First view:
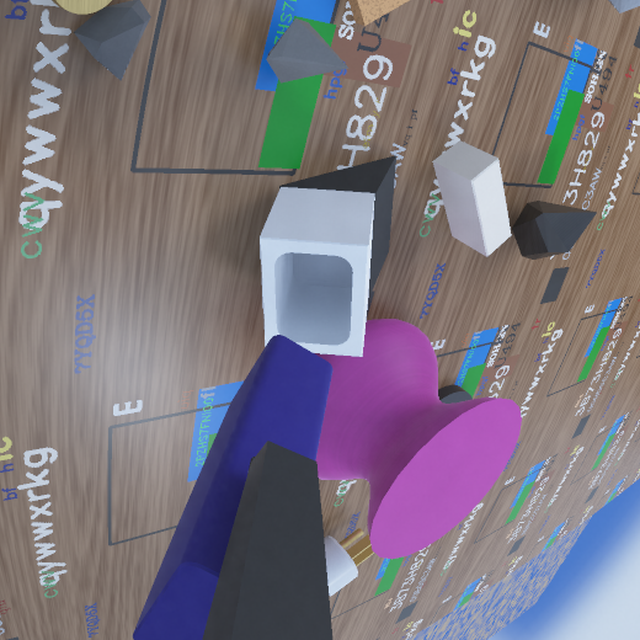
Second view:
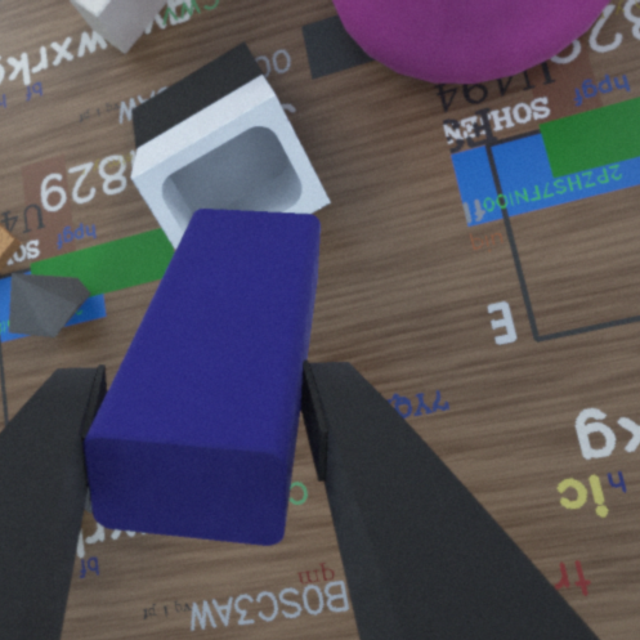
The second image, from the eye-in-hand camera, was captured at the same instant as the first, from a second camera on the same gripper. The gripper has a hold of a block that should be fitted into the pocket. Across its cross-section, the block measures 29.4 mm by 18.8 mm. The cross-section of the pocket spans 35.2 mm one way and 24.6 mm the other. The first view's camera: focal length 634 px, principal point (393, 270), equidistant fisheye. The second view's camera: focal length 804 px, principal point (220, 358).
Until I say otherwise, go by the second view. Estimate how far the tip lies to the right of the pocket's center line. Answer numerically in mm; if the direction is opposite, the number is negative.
2.5
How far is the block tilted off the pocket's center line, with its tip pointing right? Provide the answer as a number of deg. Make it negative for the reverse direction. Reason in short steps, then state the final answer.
Tip at (255, 248)
50 mm back along its center line: (220, 367)
If it were straight, that would be at (278, 341)
The difference has a component of 61.8 px left
At about 5.64 px/mm, that's 61.8 / 5.64 = 11.0 mm
Its rear end leans asin(11.0 / 50) = 13° that way, so its tip points right
=> 13
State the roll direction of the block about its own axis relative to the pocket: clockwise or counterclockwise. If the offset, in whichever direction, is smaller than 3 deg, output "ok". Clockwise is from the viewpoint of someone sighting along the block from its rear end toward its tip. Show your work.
Across its tip, its midline runs from (194, 245) to (317, 251)
Matched to the pocket, that would run from (202, 272) to (310, 223)
So it's rolled about 29° clockwise
=> Clockwise
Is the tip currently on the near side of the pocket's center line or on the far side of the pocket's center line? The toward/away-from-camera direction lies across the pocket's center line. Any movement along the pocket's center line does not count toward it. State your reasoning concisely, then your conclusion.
The second view: tip at (255, 248), pocket at (231, 190)
The first view: tip at (280, 388), pocket at (313, 301)
Let g be the gap along the axis, d the offset away from the second view's camera, and s the offset to the right in the second view
s ≈ 2.5 mm
In the second view it looks 13.9 mm out along the axis: 0.26 g + 0.96 d - 0.02 s = 13.9
In the first view it looks 25.2 mm out along the axis: 0.59 g - 0.09 d + 0.8 s = 25.2
Solving: g = 39.9 mm, d = 3.7 mm
=> Far side
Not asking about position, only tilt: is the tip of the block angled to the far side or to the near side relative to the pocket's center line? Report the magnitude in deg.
Near side, 4 deg
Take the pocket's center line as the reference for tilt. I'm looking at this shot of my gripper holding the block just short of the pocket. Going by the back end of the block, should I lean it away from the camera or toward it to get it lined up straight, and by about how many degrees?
Toward the camera, 4°
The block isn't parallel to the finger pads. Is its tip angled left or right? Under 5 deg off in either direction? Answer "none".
Right
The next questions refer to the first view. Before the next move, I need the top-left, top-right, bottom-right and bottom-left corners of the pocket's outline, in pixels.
(273, 251), (353, 257), (349, 346), (277, 340)
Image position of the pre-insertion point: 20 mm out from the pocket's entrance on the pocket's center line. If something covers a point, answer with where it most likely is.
(304, 340)
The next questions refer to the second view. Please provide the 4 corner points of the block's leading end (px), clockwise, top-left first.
(193, 209), (319, 215), (315, 286), (195, 279)
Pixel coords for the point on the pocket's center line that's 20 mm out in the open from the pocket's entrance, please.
(236, 211)
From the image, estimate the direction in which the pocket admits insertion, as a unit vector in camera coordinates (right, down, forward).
[-0.04, -0.45, 0.89]
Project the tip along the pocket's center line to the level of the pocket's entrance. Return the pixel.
(243, 200)
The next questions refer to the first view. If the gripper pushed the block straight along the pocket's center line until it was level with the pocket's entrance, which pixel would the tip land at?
(300, 303)
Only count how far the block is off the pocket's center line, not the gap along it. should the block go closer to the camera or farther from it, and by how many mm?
closer to the camera, 2.2 mm
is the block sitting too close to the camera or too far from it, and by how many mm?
too far from the camera, 2.2 mm
